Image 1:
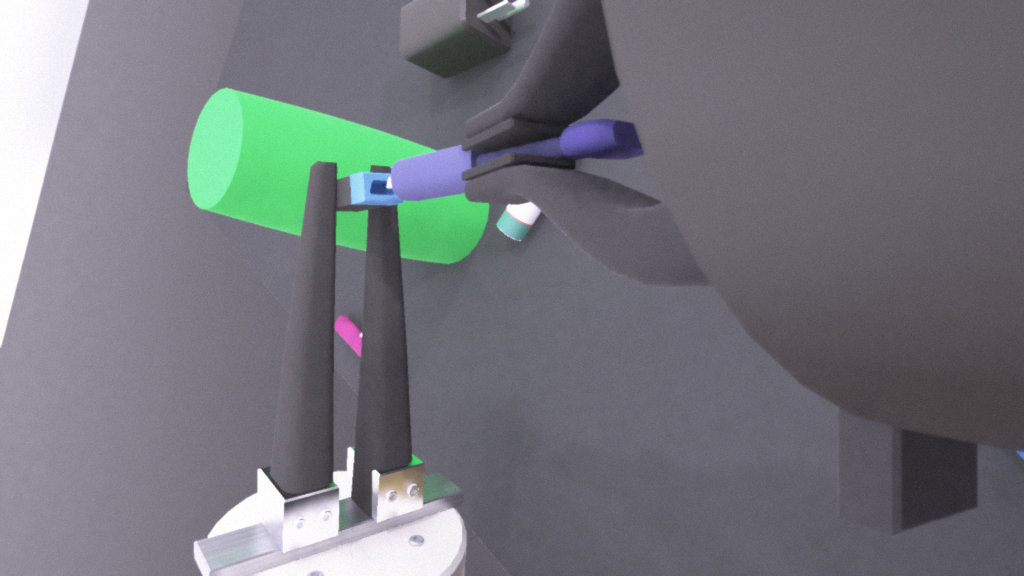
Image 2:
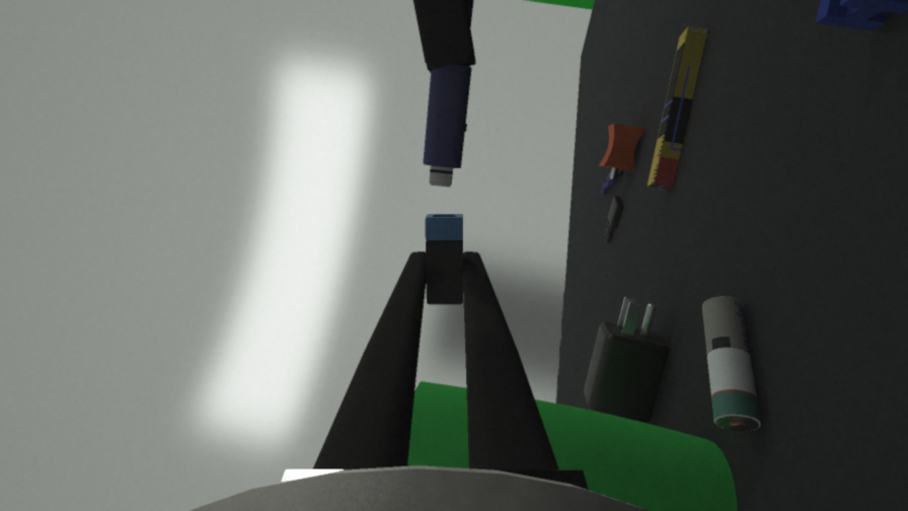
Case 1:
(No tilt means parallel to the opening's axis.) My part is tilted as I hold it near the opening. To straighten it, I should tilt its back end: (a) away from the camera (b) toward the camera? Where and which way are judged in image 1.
b

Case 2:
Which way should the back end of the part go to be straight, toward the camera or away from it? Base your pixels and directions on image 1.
Toward the camera, by 5.9°.

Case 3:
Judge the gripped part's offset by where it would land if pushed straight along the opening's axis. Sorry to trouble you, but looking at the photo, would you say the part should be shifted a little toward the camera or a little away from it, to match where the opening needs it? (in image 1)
away

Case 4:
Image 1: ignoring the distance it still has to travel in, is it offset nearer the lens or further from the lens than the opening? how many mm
nearer the lens, 1.3 mm

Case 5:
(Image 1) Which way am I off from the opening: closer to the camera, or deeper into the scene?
Closer to the camera.
